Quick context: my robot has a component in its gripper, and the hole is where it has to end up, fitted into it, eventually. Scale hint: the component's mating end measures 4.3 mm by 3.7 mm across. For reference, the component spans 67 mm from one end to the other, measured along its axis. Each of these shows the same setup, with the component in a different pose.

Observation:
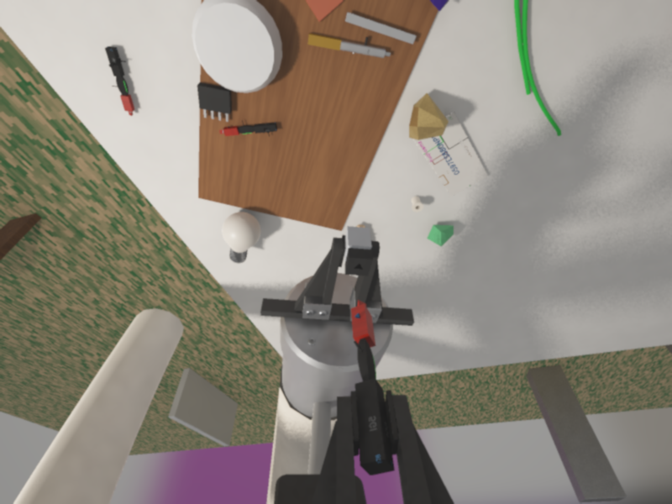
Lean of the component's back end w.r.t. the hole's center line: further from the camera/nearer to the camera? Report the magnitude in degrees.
Nearer, 12°

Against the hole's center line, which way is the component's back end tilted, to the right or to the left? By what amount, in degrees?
Right, 1°

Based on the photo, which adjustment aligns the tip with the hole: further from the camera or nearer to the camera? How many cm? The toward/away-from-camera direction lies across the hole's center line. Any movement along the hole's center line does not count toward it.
Nearer, 0.4 cm

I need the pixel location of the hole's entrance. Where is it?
[358, 267]

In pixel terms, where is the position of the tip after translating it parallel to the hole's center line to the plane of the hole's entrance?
[358, 271]

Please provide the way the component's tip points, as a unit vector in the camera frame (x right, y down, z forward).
[-0.01, -0.57, 0.82]

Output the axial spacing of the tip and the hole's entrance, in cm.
1.9 cm

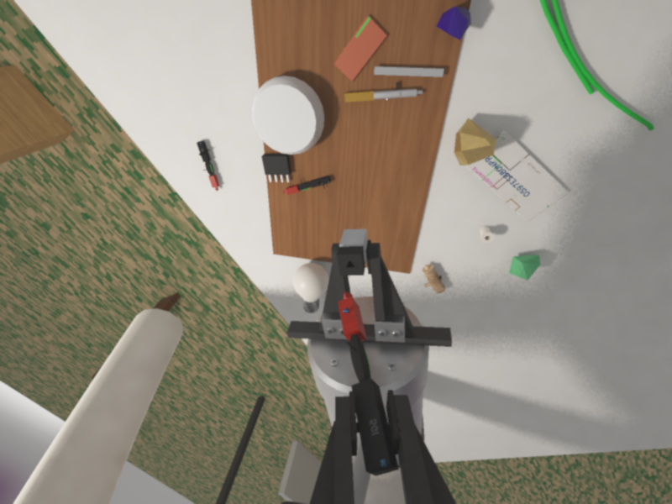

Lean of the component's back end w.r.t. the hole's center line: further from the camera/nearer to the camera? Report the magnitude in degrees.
Further, 4°

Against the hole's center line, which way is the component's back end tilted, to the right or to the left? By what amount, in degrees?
Right, 18°

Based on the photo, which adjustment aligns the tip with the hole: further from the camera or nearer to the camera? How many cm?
Nearer, 0.4 cm

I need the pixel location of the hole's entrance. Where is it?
[350, 265]

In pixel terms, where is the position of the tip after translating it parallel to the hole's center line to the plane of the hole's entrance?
[351, 272]

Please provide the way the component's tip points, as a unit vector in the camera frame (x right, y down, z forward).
[-0.13, -0.67, 0.73]

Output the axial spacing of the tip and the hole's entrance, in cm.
1.5 cm
